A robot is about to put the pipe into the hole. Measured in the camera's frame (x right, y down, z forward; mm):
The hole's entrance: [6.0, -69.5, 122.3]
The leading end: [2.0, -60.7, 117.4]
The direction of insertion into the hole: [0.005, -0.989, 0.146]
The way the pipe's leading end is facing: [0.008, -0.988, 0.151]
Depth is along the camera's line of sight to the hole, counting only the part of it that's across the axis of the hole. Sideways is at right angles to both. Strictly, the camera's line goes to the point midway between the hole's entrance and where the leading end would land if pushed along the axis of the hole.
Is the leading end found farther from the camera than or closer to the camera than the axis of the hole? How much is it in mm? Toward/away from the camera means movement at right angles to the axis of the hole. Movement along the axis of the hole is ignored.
closer, 4 mm

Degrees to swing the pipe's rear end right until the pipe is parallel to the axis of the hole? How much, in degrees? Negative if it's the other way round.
0

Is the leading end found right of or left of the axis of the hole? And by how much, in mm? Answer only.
left, 4 mm

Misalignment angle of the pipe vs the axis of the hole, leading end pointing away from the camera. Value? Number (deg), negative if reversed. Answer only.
0
